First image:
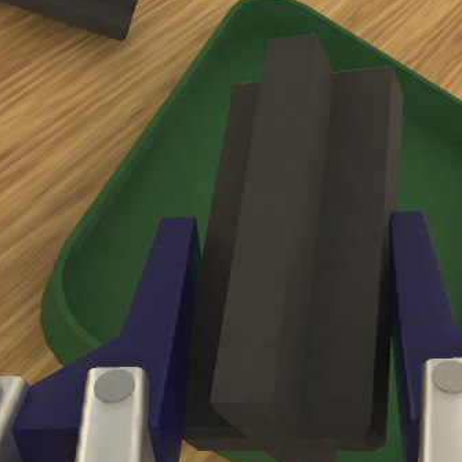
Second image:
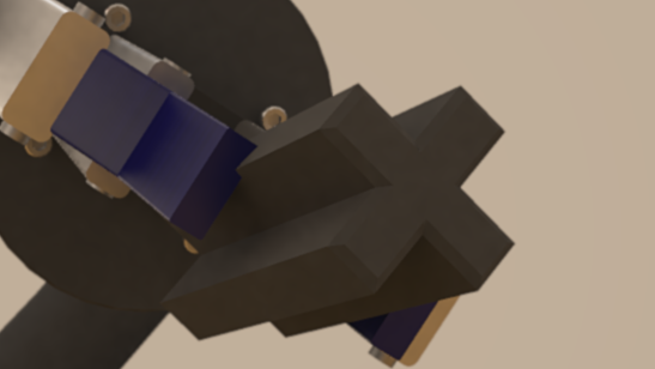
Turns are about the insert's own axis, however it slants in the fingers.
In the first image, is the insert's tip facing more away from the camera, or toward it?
Away
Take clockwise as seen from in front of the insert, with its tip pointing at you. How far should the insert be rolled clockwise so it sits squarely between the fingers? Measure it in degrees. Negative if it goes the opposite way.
-16
